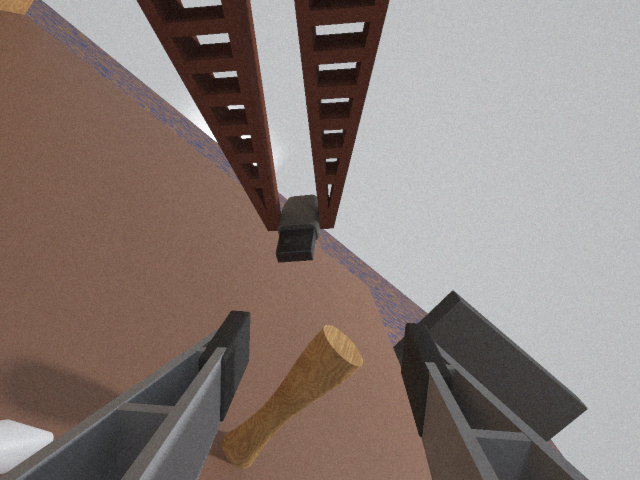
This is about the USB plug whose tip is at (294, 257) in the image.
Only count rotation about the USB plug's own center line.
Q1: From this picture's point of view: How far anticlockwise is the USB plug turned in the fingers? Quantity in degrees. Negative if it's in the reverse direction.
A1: 4
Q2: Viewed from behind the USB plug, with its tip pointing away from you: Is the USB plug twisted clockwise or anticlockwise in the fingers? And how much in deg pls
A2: Clockwise, 4°
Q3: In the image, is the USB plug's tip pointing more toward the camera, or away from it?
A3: Toward
